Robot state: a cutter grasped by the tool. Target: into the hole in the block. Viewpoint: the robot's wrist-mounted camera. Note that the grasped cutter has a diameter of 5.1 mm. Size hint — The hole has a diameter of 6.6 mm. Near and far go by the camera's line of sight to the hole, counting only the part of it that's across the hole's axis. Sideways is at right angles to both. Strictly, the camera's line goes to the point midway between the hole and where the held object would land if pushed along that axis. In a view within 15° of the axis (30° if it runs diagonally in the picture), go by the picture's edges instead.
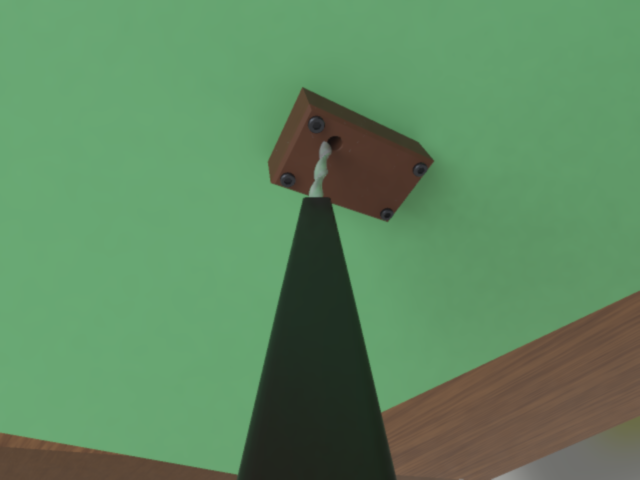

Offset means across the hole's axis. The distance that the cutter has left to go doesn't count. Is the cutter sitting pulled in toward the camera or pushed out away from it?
Pulled in toward the camera, 1.5 mm.
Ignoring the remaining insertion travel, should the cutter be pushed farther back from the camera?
Yes.
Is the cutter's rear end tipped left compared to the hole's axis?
yes
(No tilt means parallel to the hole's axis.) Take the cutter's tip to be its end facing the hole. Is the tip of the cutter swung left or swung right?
It's swung right.
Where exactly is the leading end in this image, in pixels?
(327, 146)
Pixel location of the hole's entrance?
(334, 143)
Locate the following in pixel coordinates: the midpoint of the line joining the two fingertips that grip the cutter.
(316, 222)
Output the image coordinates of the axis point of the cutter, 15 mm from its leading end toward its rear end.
(321, 169)
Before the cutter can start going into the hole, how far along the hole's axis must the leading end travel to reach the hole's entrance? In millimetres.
1.8 mm
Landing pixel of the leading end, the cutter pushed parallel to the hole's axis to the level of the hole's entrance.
(326, 144)
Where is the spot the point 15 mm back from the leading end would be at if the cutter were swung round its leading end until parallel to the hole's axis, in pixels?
(334, 164)
